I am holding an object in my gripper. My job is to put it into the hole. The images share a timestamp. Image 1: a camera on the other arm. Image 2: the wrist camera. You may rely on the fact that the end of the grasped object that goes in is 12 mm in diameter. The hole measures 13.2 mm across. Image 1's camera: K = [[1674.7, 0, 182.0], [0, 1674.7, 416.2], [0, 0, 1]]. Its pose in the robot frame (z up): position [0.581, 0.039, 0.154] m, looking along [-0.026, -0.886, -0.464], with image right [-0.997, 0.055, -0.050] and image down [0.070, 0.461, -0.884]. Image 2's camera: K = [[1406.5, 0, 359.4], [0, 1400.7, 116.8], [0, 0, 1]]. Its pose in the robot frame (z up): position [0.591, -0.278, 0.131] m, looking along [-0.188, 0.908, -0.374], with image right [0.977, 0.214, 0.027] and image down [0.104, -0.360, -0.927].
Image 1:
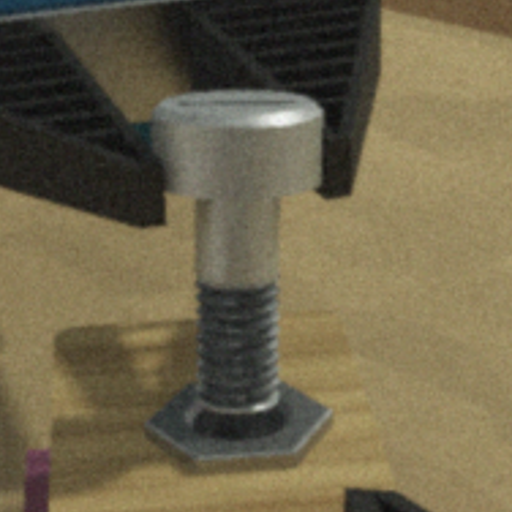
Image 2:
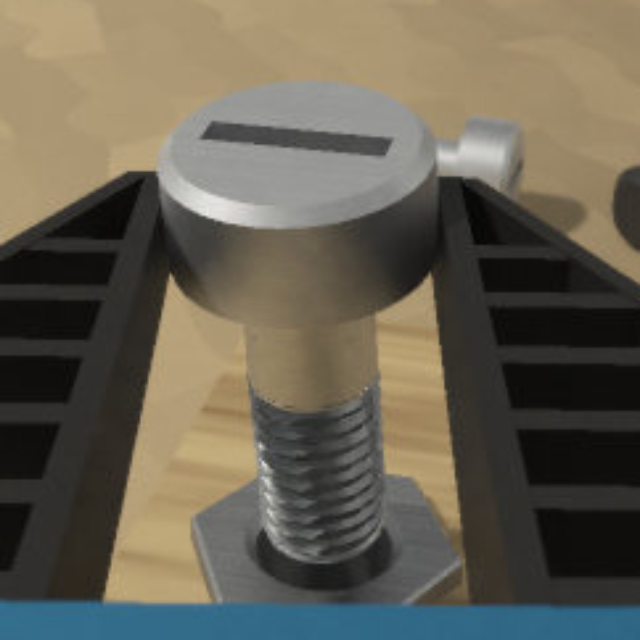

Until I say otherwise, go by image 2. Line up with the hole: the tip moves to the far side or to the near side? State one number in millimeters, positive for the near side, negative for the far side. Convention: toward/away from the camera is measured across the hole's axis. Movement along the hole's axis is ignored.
0

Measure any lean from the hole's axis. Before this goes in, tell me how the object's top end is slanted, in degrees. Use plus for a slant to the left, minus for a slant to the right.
+4.1°

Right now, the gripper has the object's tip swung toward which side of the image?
Right

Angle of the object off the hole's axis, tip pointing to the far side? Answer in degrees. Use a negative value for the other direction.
6.9

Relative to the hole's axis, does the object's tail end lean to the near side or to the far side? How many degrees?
Near side, 6.9 degrees
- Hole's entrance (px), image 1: (238,415)
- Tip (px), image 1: (237,401)
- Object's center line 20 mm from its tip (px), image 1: (237,264)
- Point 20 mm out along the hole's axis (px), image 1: (233,285)
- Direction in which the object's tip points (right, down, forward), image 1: [0.01, 0.94, 0.34]
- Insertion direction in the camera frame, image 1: [0.05, 0.88, 0.46]
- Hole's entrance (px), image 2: (324,536)
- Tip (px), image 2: (324,520)
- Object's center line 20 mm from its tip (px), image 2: (312,354)
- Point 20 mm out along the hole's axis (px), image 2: (328,357)
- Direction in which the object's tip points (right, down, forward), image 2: [0.04, 0.87, 0.48]
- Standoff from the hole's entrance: 2 mm
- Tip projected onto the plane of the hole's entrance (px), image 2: (324,537)
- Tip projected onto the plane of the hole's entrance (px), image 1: (238,414)
